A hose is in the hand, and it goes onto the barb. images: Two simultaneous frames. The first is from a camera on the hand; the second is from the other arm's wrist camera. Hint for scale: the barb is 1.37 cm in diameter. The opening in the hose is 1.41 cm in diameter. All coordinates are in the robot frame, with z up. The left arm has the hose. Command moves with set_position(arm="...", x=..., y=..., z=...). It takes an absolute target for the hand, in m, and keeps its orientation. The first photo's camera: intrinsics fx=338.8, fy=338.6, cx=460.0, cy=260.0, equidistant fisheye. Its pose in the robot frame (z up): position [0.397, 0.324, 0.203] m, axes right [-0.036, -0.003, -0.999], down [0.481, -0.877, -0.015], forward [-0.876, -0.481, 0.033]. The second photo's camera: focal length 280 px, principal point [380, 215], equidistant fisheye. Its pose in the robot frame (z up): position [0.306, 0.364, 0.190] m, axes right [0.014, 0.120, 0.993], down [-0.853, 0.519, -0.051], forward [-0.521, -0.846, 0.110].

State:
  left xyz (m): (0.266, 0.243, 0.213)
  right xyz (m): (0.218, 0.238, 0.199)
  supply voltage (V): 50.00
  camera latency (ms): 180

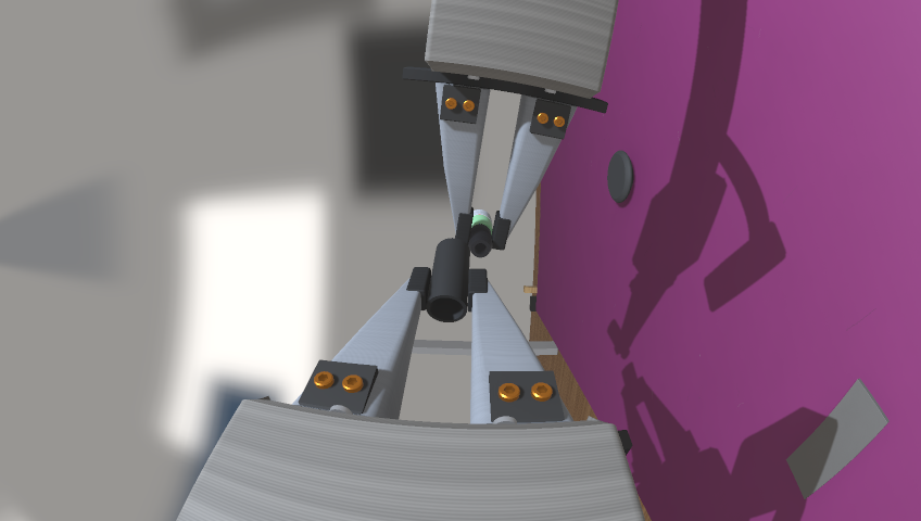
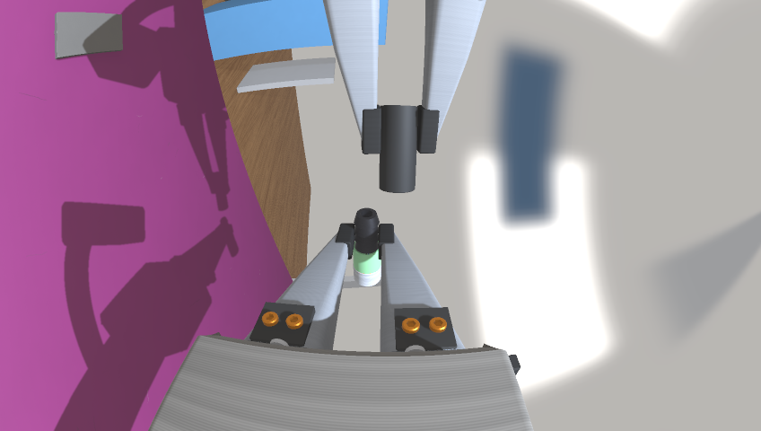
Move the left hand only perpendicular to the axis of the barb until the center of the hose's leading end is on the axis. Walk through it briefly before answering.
Now at (0.266, 0.243, 0.213)
Move by (0.000, -0.006, -0.014)
x: 0.266 + 0.000 = 0.266
y: 0.243 - 0.006 = 0.237
z: 0.213 - 0.014 = 0.199
Answer: set_position(arm="left", x=0.266, y=0.237, z=0.199)

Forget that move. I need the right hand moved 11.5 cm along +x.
set_position(arm="right", x=0.333, y=0.238, z=0.199)
